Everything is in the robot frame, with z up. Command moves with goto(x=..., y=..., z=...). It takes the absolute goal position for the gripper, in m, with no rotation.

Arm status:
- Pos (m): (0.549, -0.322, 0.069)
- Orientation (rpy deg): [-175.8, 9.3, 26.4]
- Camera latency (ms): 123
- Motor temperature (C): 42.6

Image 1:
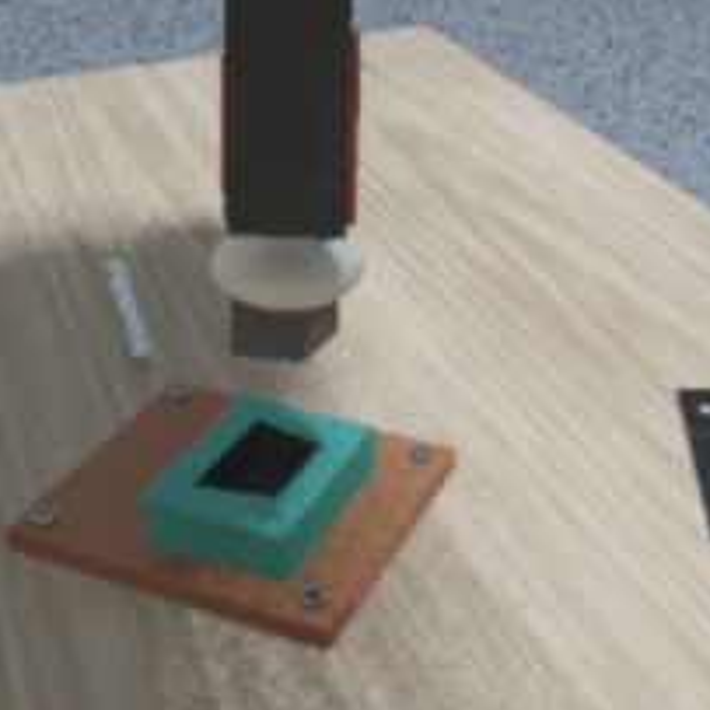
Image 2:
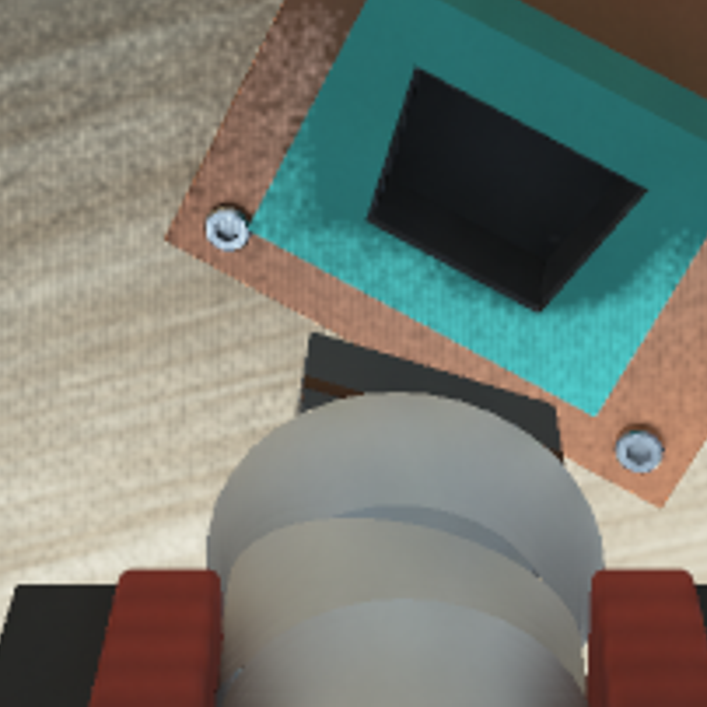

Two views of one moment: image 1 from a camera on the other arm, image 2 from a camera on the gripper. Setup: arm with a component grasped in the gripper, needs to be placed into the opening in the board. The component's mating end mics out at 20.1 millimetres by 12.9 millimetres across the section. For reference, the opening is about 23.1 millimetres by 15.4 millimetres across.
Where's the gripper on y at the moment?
-0.322 m
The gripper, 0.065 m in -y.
goto(x=0.549, y=-0.387, z=0.069)
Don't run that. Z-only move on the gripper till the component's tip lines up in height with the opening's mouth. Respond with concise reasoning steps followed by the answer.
Now at (0.549, -0.322, 0.069)
Move by (0.000, 0.000, -0.028)
x: 0.549 + 0.000 = 0.549
y: -0.322 + 0.000 = -0.322
z: 0.069 - 0.028 = 0.041
=> goto(x=0.549, y=-0.322, z=0.041)
